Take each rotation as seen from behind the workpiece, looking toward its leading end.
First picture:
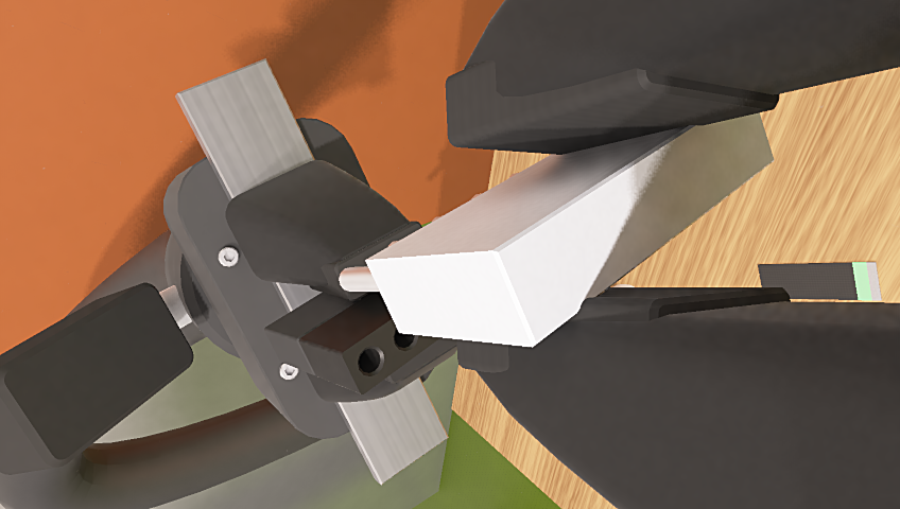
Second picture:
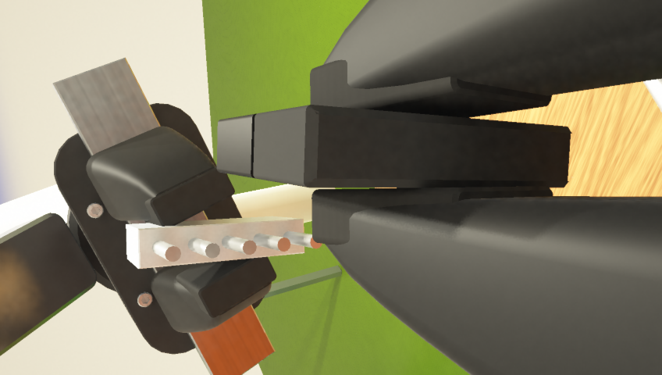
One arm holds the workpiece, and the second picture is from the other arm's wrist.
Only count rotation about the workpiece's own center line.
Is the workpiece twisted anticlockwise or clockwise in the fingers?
Anticlockwise
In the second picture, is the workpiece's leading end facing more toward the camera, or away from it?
Toward
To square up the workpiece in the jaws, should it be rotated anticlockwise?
No
